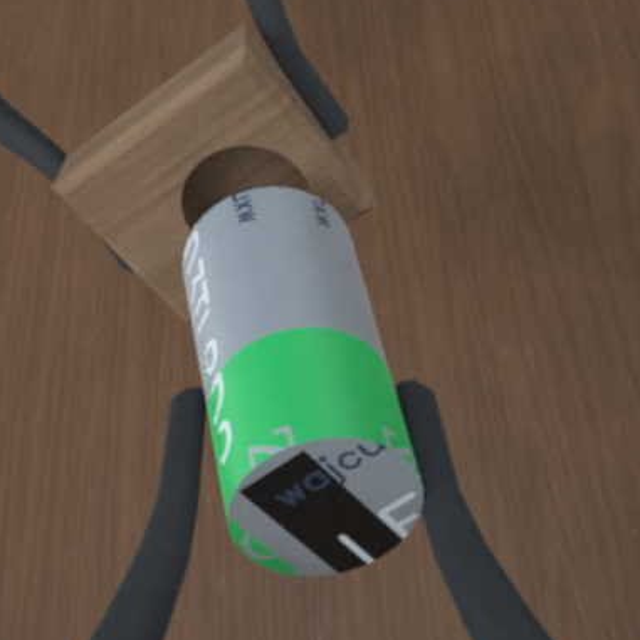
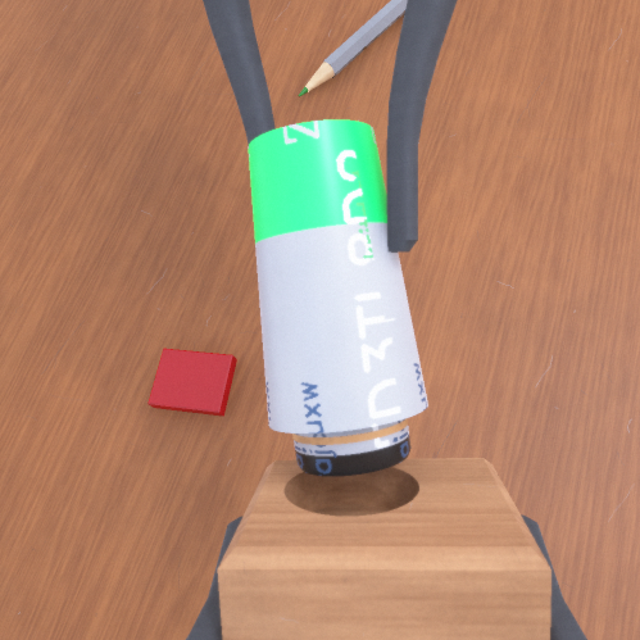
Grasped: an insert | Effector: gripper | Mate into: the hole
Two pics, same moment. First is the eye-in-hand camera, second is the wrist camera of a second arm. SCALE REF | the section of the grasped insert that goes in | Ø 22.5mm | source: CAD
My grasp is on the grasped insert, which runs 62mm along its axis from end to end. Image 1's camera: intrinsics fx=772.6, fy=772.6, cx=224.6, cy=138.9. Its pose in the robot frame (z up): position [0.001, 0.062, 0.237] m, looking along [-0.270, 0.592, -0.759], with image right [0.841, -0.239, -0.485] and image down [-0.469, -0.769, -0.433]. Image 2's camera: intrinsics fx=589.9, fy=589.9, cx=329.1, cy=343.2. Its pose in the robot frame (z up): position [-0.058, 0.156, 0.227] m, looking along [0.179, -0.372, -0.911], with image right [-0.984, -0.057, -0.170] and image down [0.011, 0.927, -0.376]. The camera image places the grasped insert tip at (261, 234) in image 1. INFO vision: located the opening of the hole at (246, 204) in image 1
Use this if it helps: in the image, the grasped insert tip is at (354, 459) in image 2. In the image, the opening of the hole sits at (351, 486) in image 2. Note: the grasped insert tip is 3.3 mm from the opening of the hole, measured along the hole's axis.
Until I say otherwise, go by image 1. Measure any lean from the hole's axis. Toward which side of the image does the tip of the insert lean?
Left
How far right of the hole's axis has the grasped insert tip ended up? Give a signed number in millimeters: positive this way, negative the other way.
3.1
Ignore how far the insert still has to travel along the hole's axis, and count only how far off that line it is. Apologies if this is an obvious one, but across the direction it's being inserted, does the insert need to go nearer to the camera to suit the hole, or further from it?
nearer
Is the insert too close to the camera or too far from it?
Too far
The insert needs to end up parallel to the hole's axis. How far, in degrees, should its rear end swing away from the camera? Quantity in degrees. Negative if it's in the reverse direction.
0
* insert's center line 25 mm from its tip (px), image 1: (281, 316)
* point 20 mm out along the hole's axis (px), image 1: (243, 263)
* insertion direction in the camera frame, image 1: [0.05, -0.43, 0.90]
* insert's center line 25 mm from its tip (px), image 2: (337, 333)
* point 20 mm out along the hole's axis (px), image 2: (347, 382)
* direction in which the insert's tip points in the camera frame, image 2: [0.14, 0.99, 0.07]
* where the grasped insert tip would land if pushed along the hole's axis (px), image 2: (354, 475)
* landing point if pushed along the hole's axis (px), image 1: (261, 224)
